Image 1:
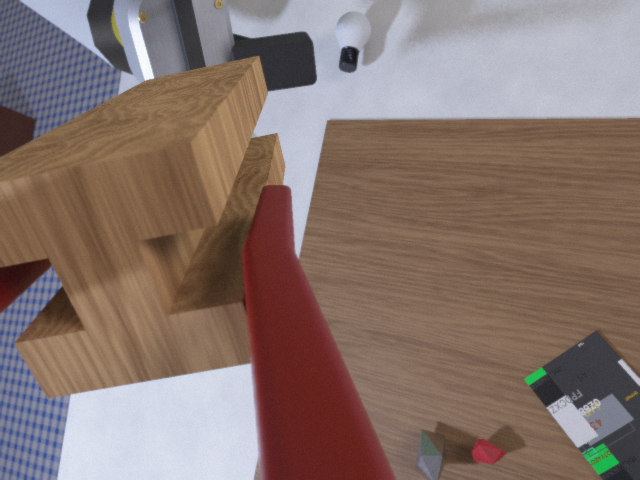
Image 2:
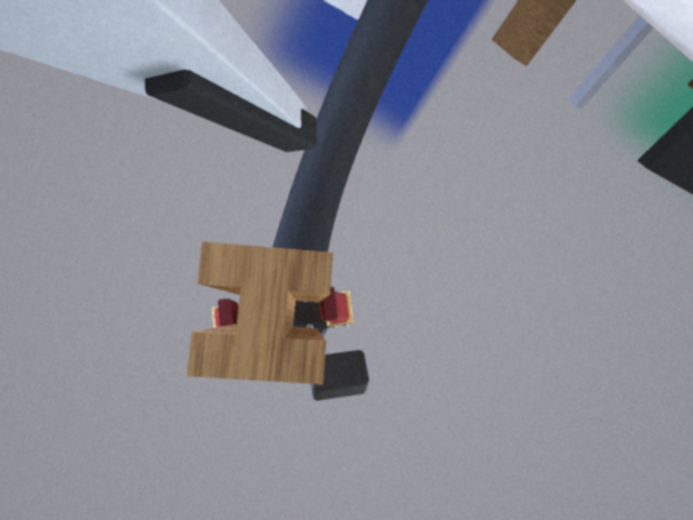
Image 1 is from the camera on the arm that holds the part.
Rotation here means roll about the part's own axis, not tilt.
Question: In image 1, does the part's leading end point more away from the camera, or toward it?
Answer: Away

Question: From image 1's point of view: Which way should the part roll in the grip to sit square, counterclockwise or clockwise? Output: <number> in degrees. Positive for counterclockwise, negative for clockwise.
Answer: -11
